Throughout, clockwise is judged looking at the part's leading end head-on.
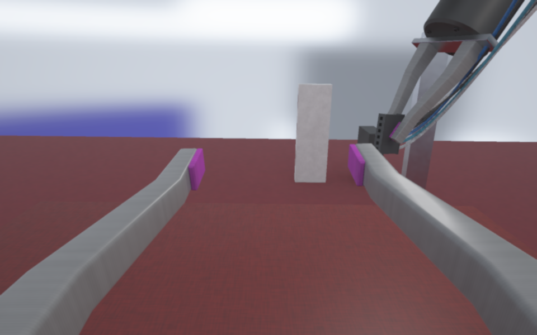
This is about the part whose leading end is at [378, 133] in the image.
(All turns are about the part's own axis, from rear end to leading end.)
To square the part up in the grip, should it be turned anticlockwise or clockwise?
Clockwise
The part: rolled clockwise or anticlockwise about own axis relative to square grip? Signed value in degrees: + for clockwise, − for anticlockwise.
-4
